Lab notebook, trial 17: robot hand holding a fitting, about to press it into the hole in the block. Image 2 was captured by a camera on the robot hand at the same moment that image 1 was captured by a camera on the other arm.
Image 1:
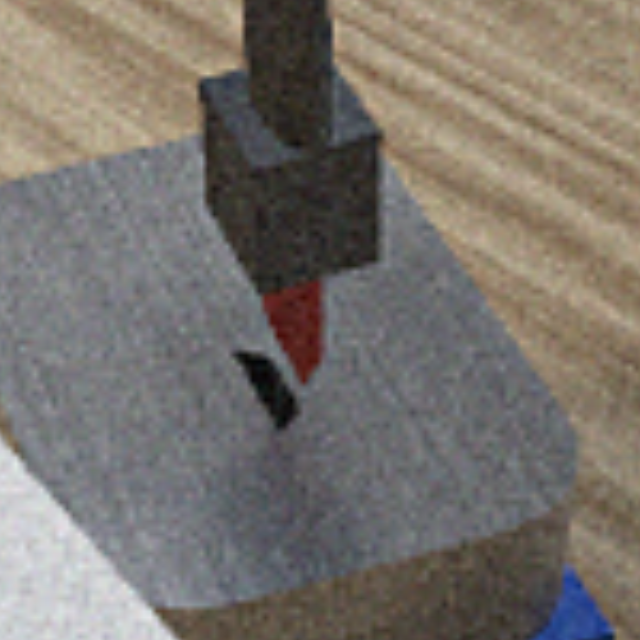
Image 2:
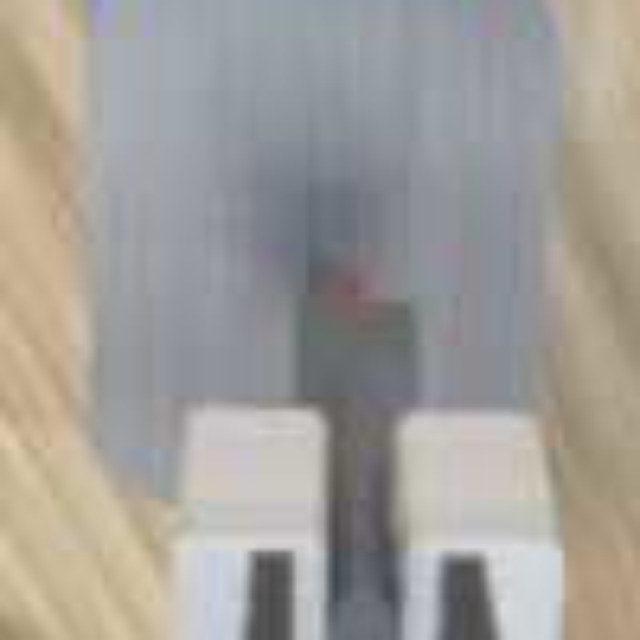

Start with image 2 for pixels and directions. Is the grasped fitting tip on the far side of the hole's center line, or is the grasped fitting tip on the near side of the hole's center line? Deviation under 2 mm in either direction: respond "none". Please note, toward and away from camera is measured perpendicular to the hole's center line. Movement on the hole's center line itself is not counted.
none
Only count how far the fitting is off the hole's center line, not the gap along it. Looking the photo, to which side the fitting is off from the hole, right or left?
Right
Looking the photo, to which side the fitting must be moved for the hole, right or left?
Left
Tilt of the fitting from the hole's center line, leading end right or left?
right
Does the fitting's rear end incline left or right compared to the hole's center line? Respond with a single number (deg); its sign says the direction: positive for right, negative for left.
-3
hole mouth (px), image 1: (271, 385)
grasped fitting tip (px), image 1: (296, 355)
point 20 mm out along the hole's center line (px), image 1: (273, 211)
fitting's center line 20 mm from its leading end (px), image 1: (291, 185)
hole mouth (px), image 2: (323, 301)
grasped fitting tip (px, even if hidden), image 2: (350, 304)
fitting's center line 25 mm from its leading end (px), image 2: (354, 407)
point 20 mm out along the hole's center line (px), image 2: (334, 377)
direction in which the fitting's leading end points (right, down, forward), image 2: [0.02, -0.37, 0.93]
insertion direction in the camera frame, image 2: [-0.03, -0.36, 0.93]
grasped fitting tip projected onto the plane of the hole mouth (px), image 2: (349, 296)
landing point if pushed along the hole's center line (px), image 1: (295, 374)
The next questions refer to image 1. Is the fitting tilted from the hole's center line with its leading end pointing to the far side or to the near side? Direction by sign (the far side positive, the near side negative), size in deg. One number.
2
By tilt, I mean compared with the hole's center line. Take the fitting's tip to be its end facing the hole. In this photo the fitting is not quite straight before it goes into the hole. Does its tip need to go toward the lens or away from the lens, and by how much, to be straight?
Toward the lens, 2°
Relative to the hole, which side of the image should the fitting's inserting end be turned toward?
Left
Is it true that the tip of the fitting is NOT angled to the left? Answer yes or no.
yes
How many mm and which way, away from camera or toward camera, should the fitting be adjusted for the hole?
1.5 mm toward the camera.
